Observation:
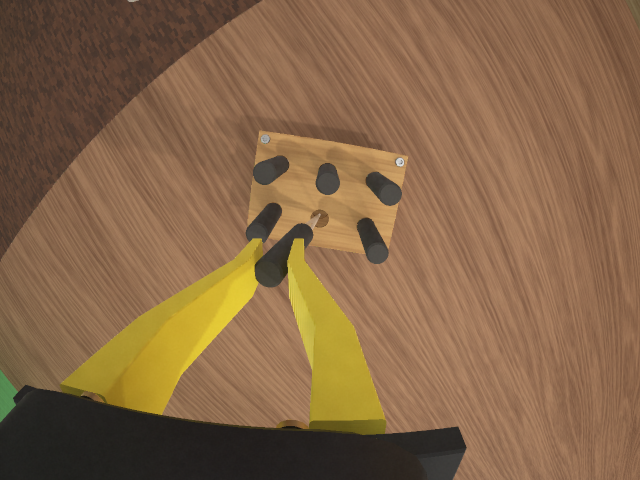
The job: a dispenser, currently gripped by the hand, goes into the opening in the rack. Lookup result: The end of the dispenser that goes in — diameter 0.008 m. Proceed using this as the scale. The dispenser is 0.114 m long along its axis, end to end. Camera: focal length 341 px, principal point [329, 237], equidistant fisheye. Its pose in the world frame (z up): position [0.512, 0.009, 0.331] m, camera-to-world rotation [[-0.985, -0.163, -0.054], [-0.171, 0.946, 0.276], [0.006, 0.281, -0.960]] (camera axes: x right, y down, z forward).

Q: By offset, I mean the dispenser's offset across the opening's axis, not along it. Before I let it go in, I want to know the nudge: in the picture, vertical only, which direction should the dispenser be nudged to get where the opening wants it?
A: Down
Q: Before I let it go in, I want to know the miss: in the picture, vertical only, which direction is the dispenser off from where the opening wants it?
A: Up
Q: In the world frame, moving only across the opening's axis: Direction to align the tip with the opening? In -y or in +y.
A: +y
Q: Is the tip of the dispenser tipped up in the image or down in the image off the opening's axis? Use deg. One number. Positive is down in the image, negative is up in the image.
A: 0
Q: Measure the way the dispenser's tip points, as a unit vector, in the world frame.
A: [-0.16, -0.02, -0.99]
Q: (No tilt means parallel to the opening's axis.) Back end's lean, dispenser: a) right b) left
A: b
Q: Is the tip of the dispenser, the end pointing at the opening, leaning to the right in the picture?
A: Yes
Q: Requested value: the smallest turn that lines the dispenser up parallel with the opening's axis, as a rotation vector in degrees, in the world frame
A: [1, -9, 0]
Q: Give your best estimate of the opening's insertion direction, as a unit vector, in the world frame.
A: [0.00, 0.00, -1.00]
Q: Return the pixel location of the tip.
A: [319, 214]
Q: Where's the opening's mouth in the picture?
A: [319, 218]
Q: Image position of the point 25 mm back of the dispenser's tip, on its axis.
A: [312, 222]
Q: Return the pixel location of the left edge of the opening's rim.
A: [310, 218]
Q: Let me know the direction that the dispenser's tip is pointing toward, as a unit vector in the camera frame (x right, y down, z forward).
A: [0.16, -0.27, 0.95]
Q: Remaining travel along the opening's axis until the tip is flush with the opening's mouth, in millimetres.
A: Hard to tell from nearly end-on: roughly 0 to 15 mm. A look from the side would help.
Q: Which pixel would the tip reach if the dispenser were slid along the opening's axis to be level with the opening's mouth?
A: [319, 214]
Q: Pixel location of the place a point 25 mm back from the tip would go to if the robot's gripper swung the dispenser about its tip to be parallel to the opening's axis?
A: [318, 222]
